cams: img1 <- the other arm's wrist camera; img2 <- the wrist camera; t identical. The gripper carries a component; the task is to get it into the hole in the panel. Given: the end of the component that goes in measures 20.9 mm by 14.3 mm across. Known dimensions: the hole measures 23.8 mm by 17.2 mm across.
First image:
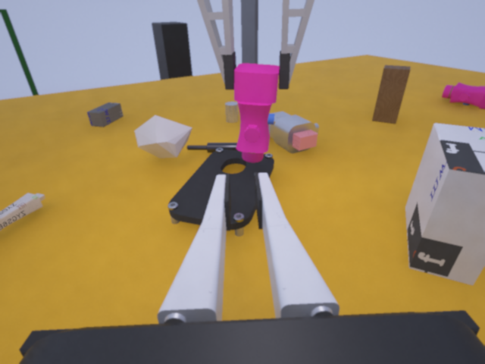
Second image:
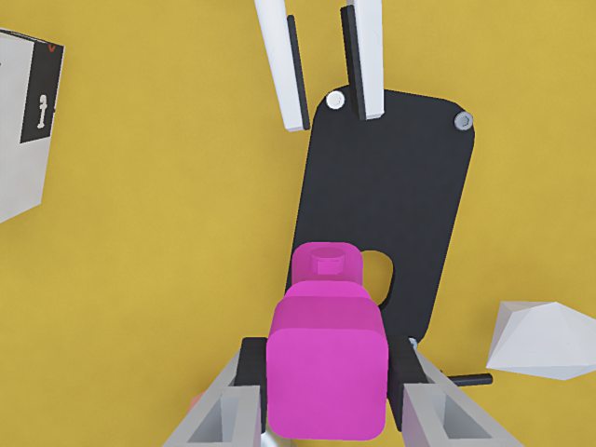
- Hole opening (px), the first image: (233, 165)
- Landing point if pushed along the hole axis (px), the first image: (252, 169)
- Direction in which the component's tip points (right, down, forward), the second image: [0.06, -0.26, 0.96]
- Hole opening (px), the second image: (367, 283)

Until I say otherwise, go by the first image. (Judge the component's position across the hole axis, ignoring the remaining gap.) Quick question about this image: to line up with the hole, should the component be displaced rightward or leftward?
It should be displaced leftward.

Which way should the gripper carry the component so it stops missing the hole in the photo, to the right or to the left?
It should carry it to the left.
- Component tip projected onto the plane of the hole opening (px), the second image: (325, 271)

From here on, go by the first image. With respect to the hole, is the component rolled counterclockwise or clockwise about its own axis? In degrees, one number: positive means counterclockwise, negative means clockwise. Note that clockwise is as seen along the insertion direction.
9

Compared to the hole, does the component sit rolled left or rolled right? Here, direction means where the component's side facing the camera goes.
Right
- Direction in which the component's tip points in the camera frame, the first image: [-0.03, 0.84, 0.54]
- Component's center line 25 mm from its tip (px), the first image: (254, 120)

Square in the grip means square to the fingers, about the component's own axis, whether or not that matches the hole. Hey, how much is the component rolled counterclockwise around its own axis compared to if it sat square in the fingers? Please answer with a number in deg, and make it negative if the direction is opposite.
0
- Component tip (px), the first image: (252, 155)
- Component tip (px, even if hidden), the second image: (327, 283)

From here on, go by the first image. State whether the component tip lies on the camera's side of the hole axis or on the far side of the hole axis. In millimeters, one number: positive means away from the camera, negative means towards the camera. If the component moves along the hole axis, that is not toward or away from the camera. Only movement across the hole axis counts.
-6.3

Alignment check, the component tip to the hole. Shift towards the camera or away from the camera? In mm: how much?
6.3 mm away
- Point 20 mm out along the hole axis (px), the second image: (376, 309)
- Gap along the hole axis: 10.8 mm
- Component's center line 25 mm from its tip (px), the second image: (326, 318)

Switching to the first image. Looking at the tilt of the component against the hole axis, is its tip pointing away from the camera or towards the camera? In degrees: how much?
1 degree away

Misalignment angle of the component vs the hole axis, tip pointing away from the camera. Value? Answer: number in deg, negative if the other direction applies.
1
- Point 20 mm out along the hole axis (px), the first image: (233, 139)
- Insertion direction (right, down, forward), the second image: [0.01, -0.27, 0.96]
